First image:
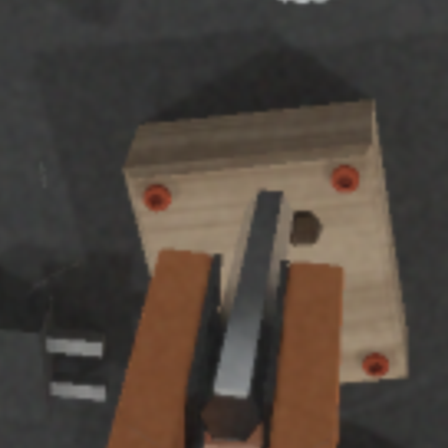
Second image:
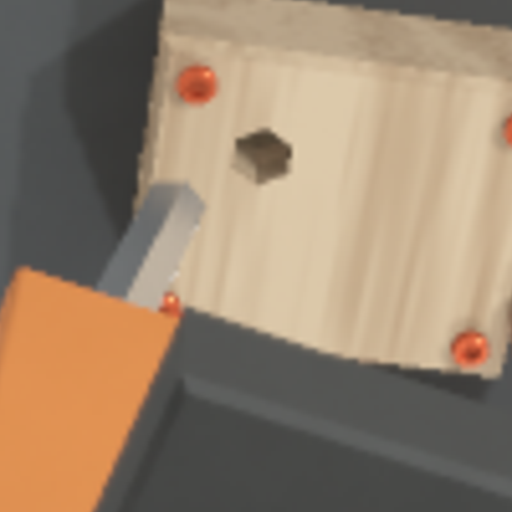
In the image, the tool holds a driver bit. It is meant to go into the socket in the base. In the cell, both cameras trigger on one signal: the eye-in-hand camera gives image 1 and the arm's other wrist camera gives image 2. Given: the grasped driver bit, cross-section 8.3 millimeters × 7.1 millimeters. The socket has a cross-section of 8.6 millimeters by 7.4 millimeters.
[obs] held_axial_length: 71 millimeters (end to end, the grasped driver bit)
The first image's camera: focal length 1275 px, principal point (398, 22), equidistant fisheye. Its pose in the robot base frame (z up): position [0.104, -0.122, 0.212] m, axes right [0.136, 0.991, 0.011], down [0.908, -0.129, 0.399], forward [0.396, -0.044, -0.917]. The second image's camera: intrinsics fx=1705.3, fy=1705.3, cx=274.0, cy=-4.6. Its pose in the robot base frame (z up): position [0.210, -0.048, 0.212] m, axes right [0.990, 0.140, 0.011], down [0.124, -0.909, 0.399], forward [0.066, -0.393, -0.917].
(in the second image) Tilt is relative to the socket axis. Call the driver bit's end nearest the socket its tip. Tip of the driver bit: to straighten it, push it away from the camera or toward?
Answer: Toward
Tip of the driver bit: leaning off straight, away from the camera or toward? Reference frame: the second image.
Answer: Away
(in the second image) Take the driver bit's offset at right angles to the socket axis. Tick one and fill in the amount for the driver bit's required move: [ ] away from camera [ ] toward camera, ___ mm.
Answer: Toward camera, 2 mm
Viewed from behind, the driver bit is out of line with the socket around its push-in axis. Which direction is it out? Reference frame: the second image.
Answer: Clockwise
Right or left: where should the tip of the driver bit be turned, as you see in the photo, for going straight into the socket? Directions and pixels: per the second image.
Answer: left
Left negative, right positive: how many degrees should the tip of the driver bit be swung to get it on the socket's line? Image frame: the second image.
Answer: -11°
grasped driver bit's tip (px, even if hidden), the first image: (269, 209)
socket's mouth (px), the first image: (301, 228)
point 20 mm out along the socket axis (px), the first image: (294, 292)
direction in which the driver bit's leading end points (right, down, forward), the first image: [-0.03, -0.21, 0.98]
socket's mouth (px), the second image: (261, 157)
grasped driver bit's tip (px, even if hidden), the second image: (175, 205)
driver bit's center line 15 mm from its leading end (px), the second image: (146, 262)
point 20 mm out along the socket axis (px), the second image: (262, 239)
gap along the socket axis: 9 mm
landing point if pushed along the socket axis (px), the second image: (178, 168)
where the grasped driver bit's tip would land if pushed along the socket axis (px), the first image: (273, 181)
